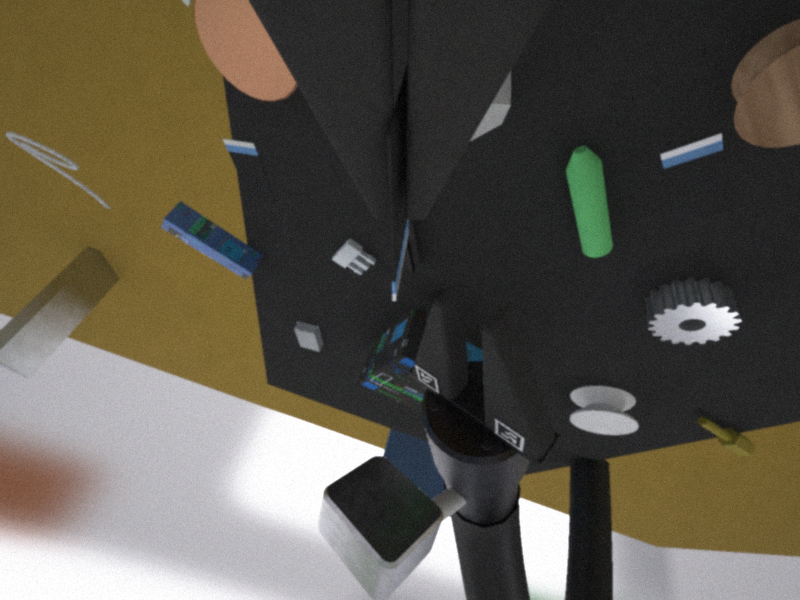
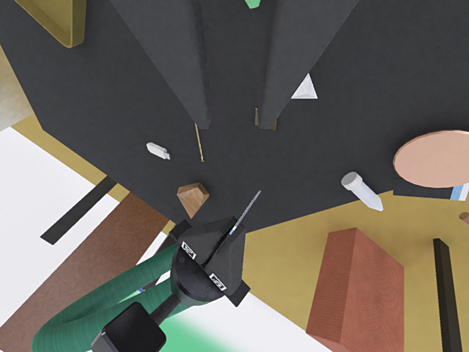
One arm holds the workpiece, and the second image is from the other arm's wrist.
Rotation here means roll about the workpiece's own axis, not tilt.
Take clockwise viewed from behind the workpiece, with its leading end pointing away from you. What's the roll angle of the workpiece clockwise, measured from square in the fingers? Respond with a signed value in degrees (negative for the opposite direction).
+9

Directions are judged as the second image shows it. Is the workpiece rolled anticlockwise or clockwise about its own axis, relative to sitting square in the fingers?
Anticlockwise
